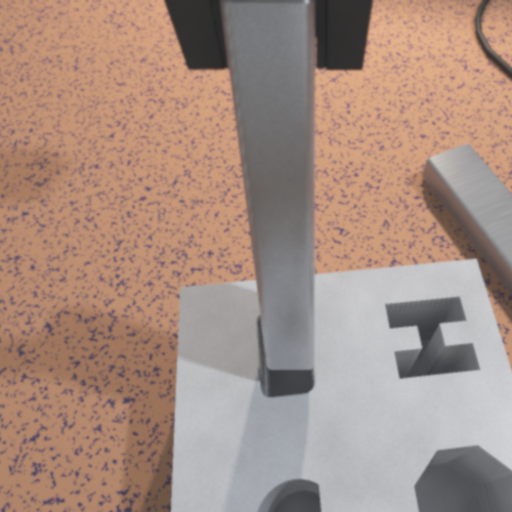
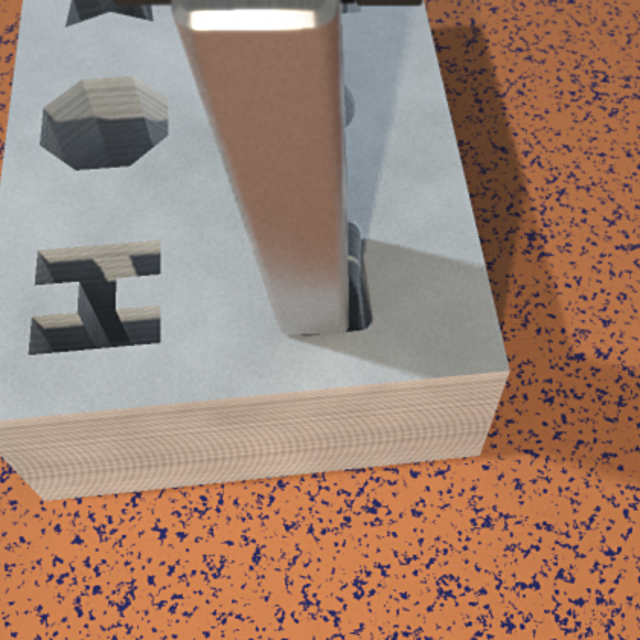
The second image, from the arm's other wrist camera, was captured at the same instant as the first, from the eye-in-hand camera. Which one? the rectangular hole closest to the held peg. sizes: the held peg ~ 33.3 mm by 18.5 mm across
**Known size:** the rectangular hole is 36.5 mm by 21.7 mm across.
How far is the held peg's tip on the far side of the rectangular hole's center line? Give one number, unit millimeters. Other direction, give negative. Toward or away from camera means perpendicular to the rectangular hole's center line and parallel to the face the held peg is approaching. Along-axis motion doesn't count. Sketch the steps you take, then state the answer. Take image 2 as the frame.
Image 2: tip at (313, 274), rectangular hole at (326, 275)
Image 1: tip at (292, 336), rectangular hole at (284, 351)
Let g be the gap along the axis, d the offset away from image 2's camera, and s the offset to the right in image 2
s ≈ -3.5 mm
In image 2 it looks 0.2 mm out along the axis: 0.58 g + 0.81 d + 0.01 s = 0.2
In image 1 it looks 5.2 mm out along the axis: 0.35 g - 0.93 d + 0.15 s = 5.2
Solving: g = 5.9 mm, d = -3.9 mm
=> -3.9
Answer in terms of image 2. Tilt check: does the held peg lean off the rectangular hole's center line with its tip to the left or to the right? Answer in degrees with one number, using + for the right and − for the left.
2
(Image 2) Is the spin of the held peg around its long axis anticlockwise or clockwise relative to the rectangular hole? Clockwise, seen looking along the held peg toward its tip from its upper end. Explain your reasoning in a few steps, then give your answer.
Across its tip, its midline runs from (283, 275) to (344, 274)
Matched to the rectangular hole, that would run from (283, 278) to (343, 271)
So it's rolled about 6° clockwise
=> Clockwise
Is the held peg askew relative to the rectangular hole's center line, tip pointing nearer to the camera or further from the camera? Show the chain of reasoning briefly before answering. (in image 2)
If it were straight, the held peg would be seen about 36° from end-on
It's seen about 20° from end-on
Its upper end leans 36 - 20 = 16° nearer to the camera, so its tip points further from the camera
=> Further
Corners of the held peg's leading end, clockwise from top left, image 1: (274, 307), (312, 307), (311, 368), (269, 368)
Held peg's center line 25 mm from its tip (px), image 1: (289, 294)
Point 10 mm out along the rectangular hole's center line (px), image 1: (283, 342)
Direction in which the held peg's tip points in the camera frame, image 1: [-0.02, 0.70, 0.71]
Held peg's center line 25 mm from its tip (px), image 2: (308, 238)
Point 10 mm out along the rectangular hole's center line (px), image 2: (325, 252)
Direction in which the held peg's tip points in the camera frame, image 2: [0.00, 0.23, 0.97]
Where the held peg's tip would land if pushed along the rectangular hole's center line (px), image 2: (314, 287)
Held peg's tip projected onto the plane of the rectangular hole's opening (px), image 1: (292, 341)
